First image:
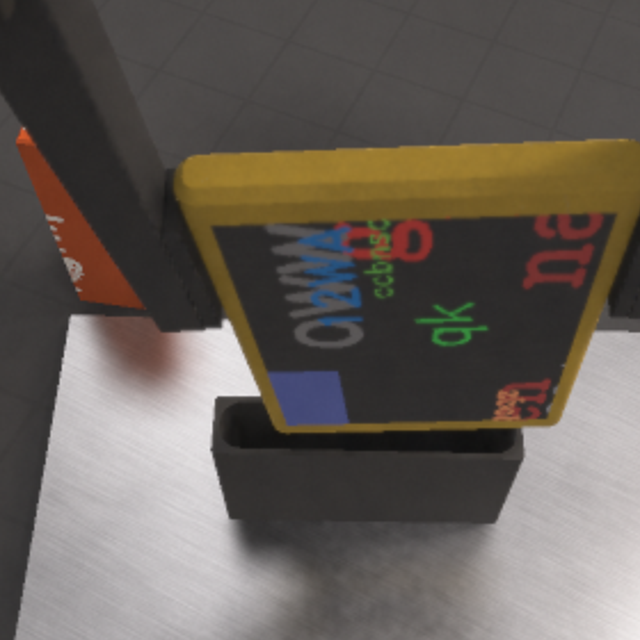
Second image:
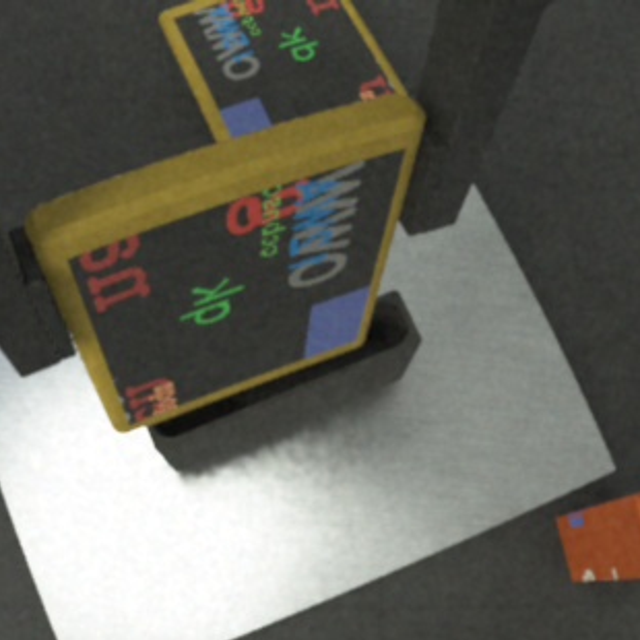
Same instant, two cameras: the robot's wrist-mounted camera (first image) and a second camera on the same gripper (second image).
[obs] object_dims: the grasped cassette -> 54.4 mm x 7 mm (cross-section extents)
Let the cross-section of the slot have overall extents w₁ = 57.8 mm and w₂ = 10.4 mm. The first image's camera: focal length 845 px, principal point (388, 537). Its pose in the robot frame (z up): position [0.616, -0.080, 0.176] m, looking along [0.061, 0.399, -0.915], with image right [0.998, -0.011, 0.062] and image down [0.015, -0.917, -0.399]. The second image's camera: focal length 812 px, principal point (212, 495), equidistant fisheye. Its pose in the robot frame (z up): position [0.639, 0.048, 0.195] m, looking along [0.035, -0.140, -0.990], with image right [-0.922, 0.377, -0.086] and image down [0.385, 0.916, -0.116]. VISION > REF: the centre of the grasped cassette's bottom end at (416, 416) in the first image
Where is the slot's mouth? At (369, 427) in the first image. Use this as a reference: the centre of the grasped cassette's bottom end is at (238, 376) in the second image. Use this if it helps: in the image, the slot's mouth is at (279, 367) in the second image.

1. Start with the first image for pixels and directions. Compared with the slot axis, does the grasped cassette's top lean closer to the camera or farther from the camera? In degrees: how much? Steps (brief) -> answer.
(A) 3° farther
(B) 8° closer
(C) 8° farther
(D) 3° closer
Bottom at (416, 416)
50 mm back along its center line: (413, 261)
If it were straight, that would be at (450, 221)
The difference has a component of 41.0 px closer to the camera
At about 5.72 px/mm, that's 41.0 / 5.72 = 7.2 mm
Its top leans asin(7.2 / 50) = 8° that way, so its bottom points farther from the camera
So: B
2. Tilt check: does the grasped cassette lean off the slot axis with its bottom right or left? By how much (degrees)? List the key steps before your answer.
Bottom at (416, 416)
50 mm back along its center line: (413, 261)
If it were straight, that would be at (450, 221)
The difference has a component of 32.1 px left
At about 7.45 px/mm, that's 32.1 / 7.45 = 4.3 mm
Its top leans asin(4.3 / 50) = 5° that way, so its bottom points right
So: 5° right
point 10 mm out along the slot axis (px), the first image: (371, 399)
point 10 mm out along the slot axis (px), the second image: (278, 353)
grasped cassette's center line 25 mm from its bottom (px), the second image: (237, 316)
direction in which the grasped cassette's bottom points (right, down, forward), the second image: [0.04, 0.27, 0.96]
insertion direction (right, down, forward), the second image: [0.09, 0.12, 0.99]
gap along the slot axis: 5.0 mm
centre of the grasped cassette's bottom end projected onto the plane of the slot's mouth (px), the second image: (239, 382)
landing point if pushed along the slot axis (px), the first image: (413, 429)
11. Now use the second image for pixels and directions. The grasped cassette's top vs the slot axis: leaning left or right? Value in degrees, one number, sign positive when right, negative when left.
3
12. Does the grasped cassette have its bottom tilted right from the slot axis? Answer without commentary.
no
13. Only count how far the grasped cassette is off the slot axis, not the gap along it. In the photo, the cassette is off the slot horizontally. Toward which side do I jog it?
The right side
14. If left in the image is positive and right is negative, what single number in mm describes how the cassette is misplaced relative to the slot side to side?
+8.4 mm
